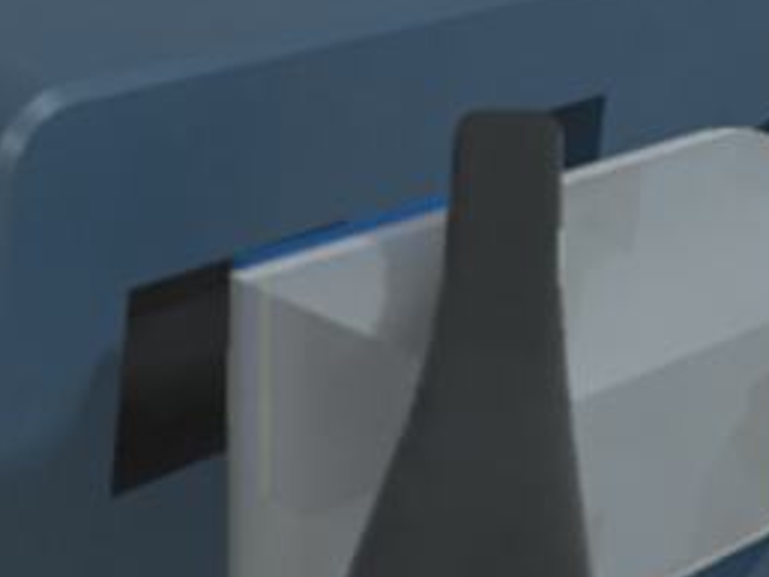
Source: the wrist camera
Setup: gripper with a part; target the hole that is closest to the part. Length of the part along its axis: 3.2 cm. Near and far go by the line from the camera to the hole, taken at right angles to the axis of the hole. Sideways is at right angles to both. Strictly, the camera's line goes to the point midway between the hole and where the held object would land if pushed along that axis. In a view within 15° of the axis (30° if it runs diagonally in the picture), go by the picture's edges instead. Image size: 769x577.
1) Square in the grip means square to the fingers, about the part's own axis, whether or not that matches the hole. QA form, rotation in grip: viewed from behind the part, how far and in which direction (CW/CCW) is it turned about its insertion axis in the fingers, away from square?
11° CW
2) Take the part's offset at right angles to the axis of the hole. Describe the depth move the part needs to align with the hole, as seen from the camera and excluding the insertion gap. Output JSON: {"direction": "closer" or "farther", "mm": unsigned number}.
{"direction": "farther", "mm": 3.0}
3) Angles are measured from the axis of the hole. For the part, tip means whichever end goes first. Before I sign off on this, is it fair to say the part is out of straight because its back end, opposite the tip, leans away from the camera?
No
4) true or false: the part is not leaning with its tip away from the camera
false
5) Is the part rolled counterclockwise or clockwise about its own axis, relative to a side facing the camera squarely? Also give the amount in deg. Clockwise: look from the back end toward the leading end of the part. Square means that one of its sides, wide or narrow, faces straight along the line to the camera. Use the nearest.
counterclockwise, 32°
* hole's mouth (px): (233, 353)
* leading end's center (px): (349, 322)
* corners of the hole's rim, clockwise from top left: (128, 289), (346, 219), (327, 409), (109, 499)
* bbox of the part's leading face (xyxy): [231, 190, 459, 465]
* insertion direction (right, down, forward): [-0.79, -0.19, 0.59]
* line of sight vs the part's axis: 45°
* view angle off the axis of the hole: 51°
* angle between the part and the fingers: 47°
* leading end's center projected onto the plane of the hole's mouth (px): (244, 273)
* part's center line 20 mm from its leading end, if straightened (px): (567, 422)
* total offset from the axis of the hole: 6.3 mm
